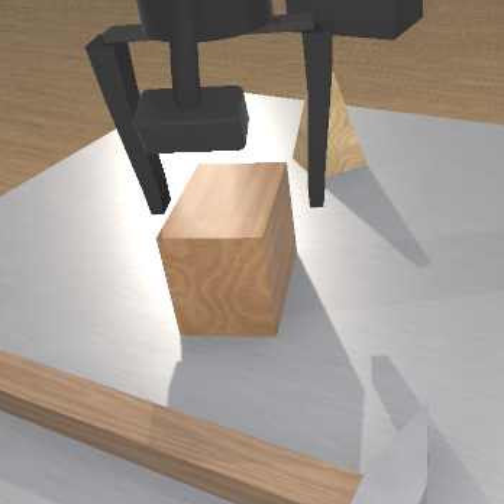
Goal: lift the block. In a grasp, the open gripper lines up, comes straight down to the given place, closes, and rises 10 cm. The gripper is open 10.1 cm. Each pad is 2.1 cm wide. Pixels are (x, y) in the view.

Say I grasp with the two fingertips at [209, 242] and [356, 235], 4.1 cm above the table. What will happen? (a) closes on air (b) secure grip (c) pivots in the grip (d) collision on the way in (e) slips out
d
